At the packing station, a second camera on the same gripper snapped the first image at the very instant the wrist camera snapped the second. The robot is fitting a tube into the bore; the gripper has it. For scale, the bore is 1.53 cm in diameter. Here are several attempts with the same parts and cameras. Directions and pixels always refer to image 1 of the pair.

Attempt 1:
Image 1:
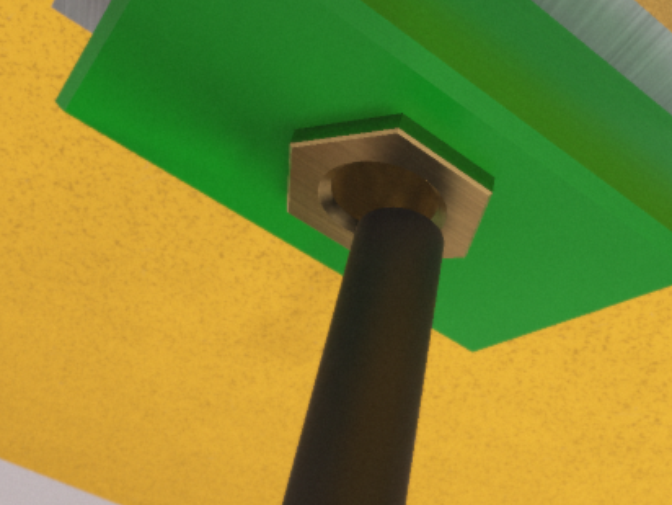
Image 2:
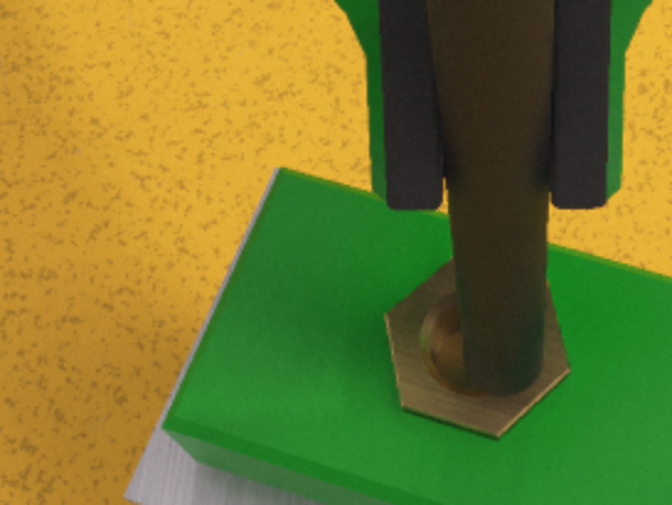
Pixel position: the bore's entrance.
(381, 205)
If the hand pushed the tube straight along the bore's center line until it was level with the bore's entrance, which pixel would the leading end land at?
(401, 228)

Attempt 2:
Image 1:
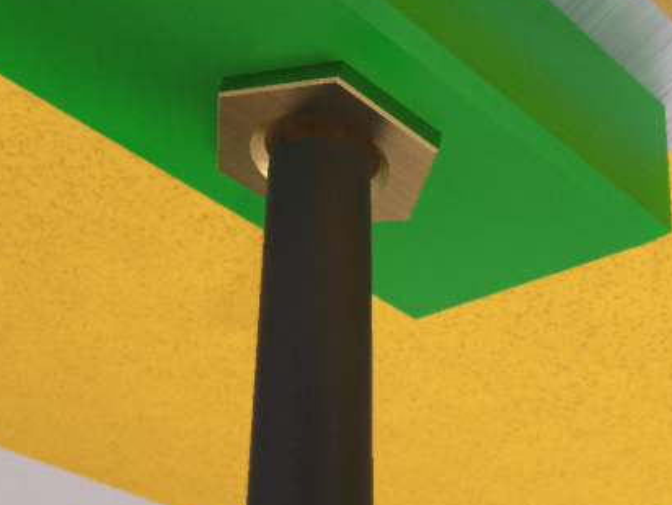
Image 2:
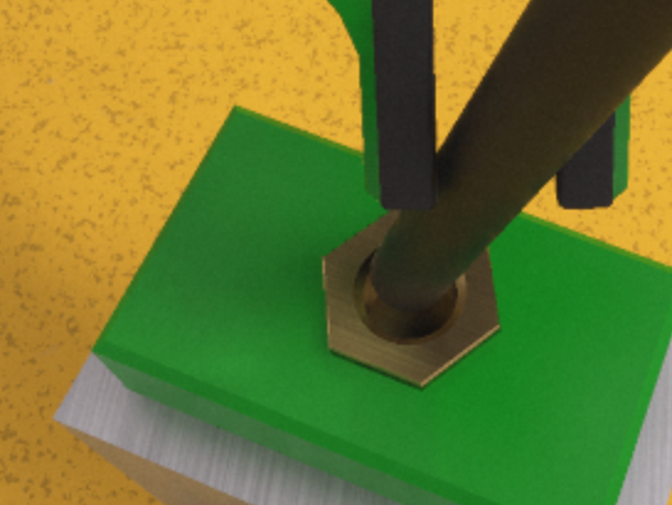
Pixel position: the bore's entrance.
(319, 162)
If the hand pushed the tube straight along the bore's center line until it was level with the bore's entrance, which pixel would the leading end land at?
(322, 152)
